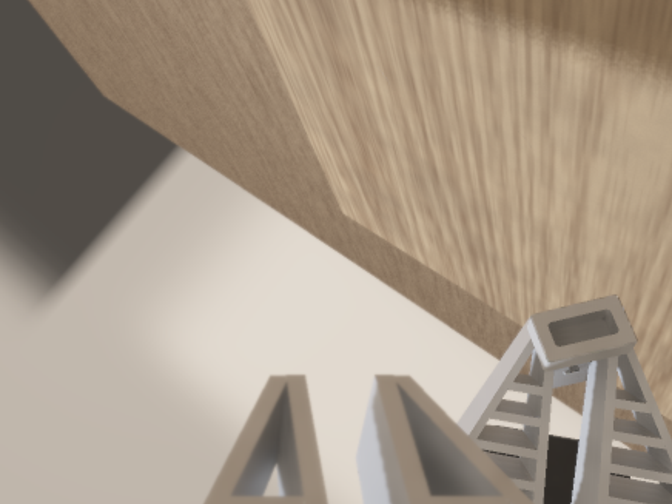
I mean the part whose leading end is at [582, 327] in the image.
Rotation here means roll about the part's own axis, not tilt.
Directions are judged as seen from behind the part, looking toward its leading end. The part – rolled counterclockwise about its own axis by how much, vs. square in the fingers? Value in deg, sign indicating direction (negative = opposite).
-22
